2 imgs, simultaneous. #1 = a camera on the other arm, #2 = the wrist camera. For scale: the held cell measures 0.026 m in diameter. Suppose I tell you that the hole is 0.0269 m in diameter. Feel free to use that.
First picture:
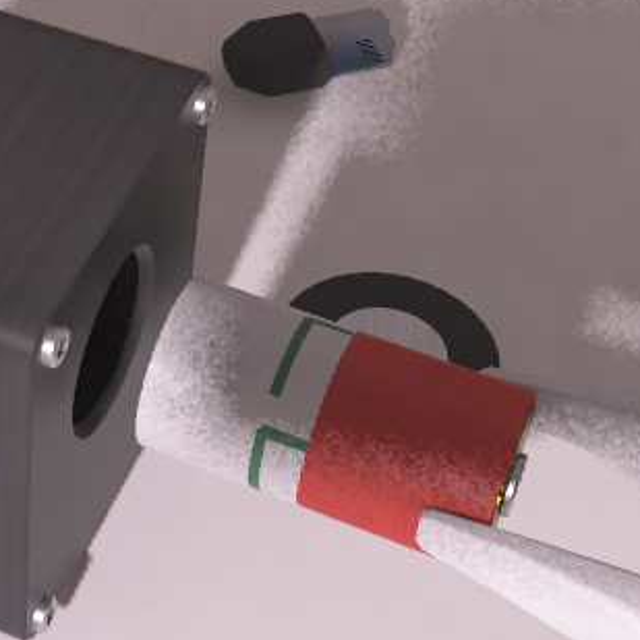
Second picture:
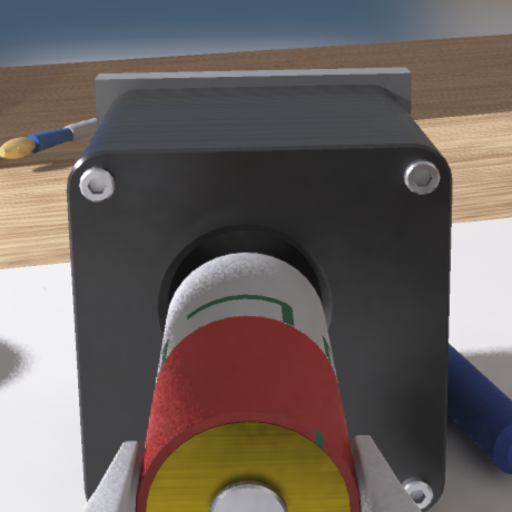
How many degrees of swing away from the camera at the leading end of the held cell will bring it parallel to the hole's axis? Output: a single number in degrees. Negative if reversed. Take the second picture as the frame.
1

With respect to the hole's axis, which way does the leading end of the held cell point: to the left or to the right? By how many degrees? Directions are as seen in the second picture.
0°
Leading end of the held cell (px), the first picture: (168, 359)
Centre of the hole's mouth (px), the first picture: (113, 341)
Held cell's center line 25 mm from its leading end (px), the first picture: (333, 419)
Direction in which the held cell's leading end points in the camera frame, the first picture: [-0.89, -0.30, 0.34]
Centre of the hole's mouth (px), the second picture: (245, 307)
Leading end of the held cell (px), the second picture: (245, 326)
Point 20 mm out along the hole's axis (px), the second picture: (246, 360)
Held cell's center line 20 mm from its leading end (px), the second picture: (246, 386)
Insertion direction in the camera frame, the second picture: [-0.02, -0.21, 0.98]
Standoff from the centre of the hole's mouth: 9 mm
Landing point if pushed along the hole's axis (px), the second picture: (245, 305)
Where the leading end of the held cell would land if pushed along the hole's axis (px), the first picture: (114, 340)
